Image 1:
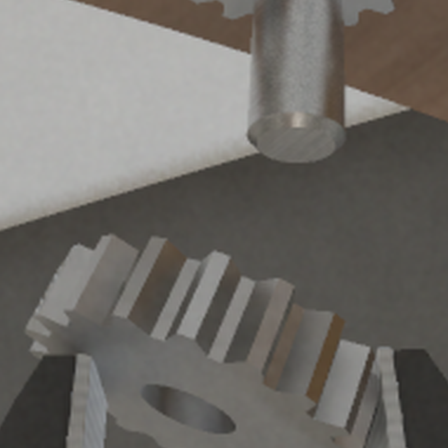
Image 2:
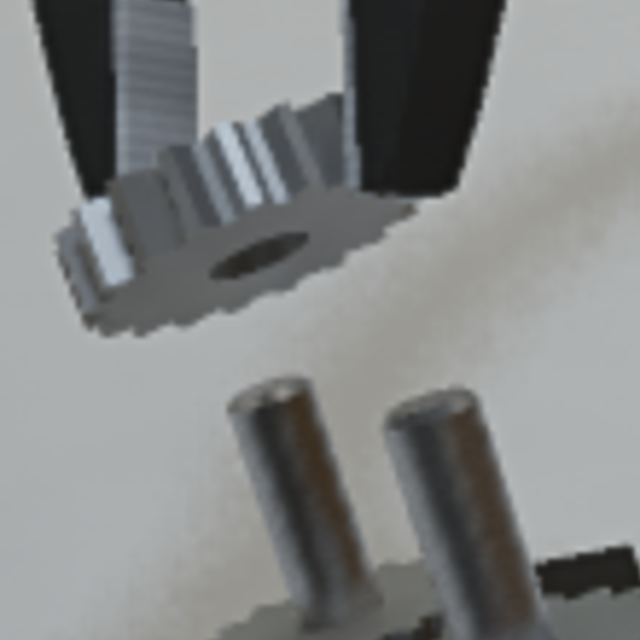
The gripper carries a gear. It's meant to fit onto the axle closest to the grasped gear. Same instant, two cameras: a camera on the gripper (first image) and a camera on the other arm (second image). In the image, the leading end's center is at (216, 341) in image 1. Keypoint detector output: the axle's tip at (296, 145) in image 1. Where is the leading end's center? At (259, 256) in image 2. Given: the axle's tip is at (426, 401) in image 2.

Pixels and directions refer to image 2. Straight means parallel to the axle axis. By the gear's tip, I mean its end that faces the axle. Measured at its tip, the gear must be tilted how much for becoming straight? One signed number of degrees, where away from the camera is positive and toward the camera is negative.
+21°

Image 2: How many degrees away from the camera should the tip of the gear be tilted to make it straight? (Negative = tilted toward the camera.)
21°
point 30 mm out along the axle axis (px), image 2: (353, 170)
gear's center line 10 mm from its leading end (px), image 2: (228, 183)
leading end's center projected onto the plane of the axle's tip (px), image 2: (318, 440)

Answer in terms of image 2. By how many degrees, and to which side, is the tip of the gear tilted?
5° to the right

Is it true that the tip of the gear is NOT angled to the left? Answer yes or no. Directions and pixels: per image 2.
yes

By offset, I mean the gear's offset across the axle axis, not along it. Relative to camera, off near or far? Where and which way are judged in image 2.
Near

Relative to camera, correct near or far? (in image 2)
Far
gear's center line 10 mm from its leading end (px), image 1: (188, 407)
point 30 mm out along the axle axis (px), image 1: (289, 376)
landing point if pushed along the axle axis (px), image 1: (226, 177)

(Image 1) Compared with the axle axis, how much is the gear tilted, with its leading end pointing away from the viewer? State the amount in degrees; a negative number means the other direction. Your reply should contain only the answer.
13

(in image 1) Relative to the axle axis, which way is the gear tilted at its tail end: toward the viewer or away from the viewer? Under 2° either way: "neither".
toward

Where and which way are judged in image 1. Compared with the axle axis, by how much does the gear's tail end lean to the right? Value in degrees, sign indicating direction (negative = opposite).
-17

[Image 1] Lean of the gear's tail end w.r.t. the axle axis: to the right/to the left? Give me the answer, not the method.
left
